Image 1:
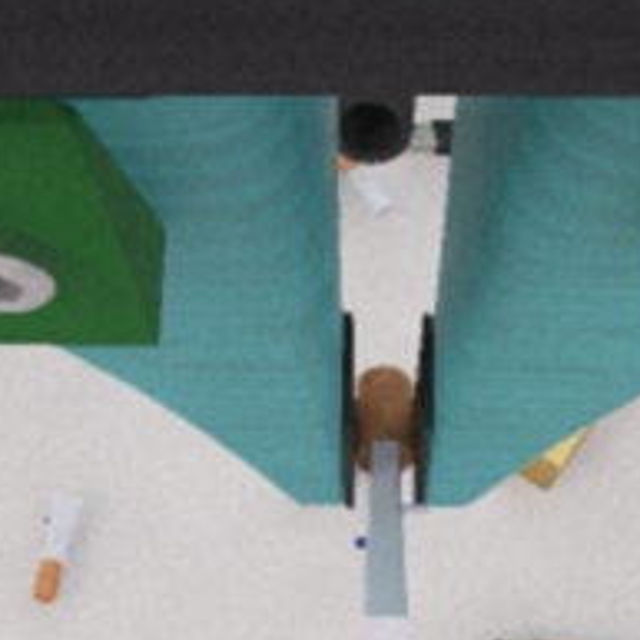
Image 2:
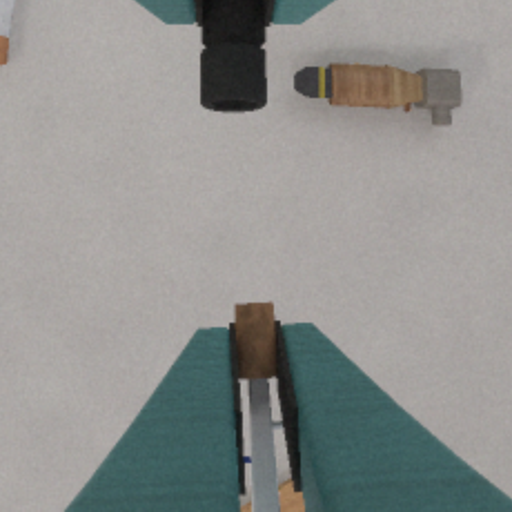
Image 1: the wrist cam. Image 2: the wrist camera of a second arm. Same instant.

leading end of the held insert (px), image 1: (384, 384)
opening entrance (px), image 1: (369, 130)
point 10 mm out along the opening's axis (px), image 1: (364, 184)
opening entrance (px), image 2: (233, 105)
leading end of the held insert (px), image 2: (253, 302)
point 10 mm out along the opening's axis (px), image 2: (234, 171)
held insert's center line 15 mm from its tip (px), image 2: (260, 410)
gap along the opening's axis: 28.4 mm
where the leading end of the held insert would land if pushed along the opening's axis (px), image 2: (251, 122)
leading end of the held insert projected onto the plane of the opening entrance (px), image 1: (394, 217)
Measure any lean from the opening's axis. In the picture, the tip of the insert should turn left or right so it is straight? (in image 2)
right
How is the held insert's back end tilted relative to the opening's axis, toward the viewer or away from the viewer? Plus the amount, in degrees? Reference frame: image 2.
0°
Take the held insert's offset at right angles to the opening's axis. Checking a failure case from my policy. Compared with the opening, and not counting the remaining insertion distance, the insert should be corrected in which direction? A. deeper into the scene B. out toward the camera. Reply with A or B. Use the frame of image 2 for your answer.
B
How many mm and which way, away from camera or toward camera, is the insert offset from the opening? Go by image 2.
12.6 mm away from the camera.
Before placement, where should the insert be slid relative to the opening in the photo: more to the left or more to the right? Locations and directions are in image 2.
It should be slid more to the left.
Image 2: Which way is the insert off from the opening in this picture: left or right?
right
